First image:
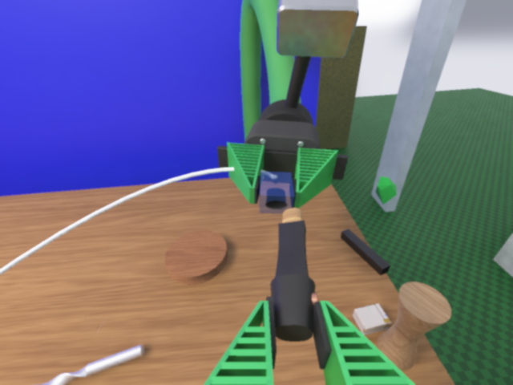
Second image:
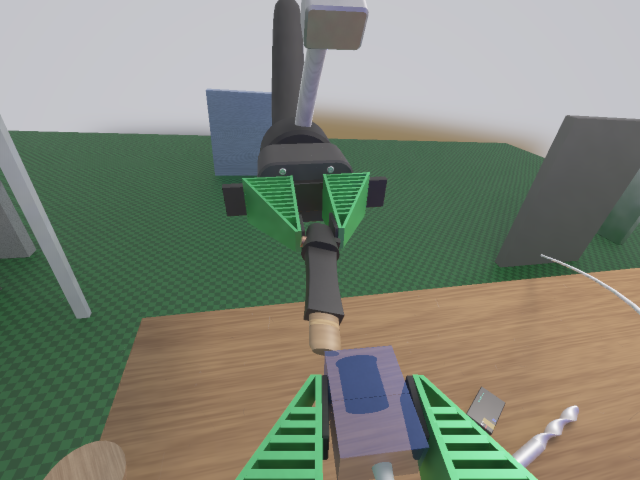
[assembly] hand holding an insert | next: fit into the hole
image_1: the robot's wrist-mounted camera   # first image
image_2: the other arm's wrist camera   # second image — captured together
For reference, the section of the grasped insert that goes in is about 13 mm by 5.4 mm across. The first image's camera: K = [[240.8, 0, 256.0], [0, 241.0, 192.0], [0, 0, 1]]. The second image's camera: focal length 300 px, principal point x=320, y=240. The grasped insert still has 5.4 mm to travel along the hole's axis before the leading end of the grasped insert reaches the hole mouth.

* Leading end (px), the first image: x=292, y=210
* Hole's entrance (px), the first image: x=276, y=205
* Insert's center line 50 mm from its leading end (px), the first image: x=292, y=268
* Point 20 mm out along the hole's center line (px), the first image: x=277, y=224
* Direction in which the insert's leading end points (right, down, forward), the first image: [0.12, -0.53, 0.84]
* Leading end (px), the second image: x=325, y=352
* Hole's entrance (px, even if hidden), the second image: x=356, y=362
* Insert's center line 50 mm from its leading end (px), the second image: x=321, y=266
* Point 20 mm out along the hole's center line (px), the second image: x=346, y=320
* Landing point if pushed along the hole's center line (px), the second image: x=327, y=365
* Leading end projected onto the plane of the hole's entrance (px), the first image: x=291, y=205
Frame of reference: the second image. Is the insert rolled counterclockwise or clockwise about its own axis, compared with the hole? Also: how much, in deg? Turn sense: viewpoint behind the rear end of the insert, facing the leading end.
Counterclockwise, 16.1°
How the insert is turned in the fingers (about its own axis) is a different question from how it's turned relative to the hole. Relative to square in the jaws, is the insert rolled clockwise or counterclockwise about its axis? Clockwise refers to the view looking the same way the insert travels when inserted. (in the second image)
Counterclockwise
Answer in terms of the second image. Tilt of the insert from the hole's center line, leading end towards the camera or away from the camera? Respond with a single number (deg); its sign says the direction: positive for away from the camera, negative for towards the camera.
1.5
